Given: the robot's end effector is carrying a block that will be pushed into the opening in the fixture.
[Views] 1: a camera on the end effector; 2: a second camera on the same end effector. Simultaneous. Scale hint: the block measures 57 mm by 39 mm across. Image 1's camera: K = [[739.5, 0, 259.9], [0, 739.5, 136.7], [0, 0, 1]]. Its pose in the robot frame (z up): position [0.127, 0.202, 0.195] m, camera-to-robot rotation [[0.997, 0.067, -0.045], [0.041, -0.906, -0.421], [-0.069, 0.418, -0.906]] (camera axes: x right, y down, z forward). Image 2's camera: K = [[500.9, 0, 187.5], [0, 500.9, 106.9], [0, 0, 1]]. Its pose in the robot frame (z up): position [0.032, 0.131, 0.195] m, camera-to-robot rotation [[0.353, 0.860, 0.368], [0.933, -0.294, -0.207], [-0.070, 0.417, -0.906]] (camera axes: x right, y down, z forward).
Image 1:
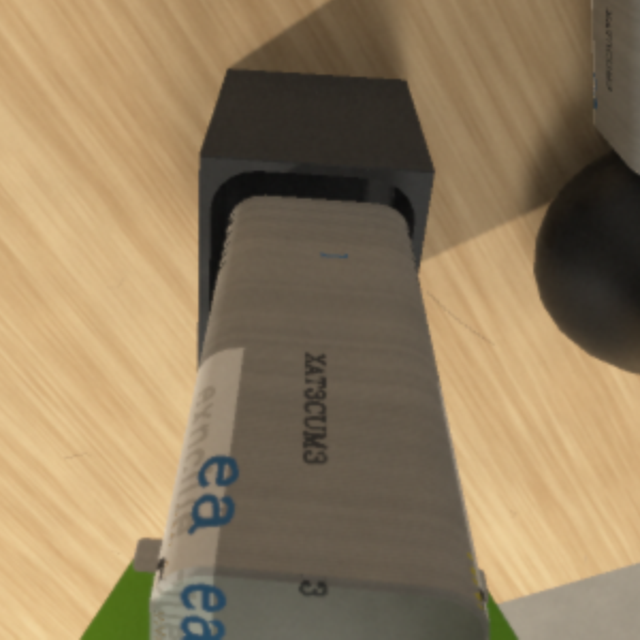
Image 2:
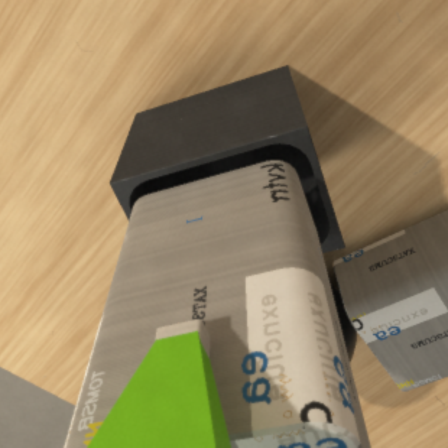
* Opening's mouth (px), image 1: (305, 294)
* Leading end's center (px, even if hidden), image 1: (311, 306)
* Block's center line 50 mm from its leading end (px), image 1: (308, 491)
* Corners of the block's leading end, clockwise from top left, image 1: (233, 194), (409, 207), (380, 404), (227, 391)
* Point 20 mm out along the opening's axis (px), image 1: (304, 354)
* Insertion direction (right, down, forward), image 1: [0.07, -0.42, 0.91]
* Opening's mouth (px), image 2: (229, 216)
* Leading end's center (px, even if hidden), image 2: (224, 223)
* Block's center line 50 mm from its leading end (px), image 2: (223, 349)
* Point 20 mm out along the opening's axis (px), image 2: (229, 257)
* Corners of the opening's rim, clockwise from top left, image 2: (119, 188), (301, 135), (336, 244), (168, 284)
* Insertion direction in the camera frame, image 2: [0.07, -0.42, 0.91]
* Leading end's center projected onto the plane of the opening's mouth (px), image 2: (224, 221)
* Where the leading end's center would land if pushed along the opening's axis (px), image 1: (311, 302)
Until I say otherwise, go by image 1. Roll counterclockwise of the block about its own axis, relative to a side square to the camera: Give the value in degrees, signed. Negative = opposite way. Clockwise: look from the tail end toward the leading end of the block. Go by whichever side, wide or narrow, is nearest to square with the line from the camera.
-3
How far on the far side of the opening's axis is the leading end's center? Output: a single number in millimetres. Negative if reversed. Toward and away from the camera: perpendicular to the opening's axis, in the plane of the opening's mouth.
+2.2
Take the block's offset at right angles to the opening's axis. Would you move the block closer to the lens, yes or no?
Yes
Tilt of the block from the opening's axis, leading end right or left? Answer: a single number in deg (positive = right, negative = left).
0
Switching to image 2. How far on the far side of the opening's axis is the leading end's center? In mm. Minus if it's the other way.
+2.1
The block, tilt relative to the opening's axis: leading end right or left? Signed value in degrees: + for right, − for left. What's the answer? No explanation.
0
